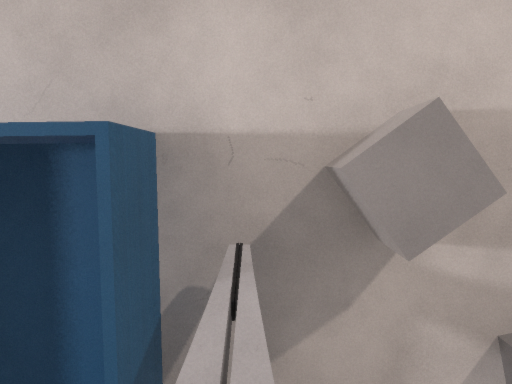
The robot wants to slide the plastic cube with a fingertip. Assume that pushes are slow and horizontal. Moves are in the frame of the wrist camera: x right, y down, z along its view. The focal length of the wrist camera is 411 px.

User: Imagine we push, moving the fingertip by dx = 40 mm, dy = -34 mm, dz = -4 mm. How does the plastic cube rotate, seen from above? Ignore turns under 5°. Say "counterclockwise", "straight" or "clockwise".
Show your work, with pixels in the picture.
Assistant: The push goes from [240, 251] to [347, 162].
In the picture, it goes mostly right.
The center of mass is at [404, 177].
The push's line passes above the center of mass.
Pushing right, above the center of mass, turns it clockwise.
Answer: clockwise
